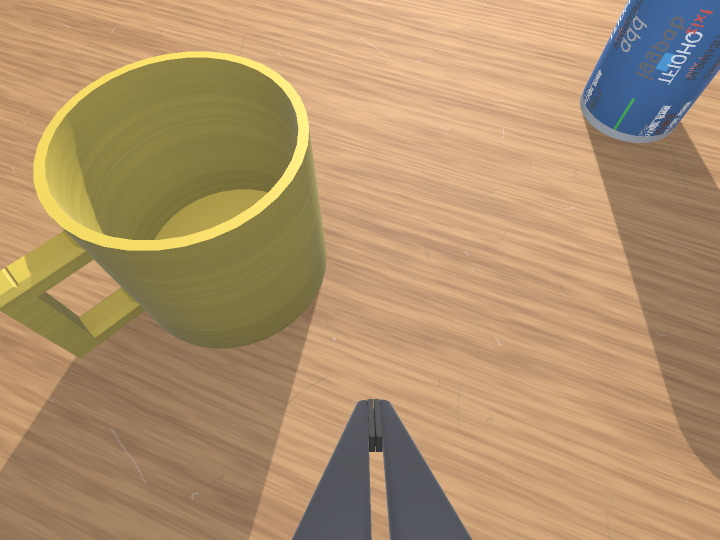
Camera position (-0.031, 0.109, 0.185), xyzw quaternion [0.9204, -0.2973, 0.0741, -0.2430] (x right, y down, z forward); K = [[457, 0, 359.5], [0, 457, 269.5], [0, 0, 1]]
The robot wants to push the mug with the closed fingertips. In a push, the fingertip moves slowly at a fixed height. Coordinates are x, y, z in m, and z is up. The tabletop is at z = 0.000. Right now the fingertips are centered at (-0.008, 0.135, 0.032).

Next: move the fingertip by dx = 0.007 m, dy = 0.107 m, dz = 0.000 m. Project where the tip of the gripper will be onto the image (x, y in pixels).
(237, 190)

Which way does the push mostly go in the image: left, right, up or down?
up

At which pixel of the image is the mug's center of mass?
(204, 229)

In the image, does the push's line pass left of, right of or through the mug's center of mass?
Right of it

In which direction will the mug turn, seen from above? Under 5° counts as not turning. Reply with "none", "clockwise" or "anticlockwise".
anticlockwise

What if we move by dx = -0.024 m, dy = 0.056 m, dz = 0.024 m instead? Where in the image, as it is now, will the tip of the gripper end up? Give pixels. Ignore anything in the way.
(208, 288)

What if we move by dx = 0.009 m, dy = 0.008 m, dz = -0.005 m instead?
(381, 374)

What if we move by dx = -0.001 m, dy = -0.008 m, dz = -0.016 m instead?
(384, 436)

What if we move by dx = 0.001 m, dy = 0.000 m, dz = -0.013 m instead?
(374, 413)
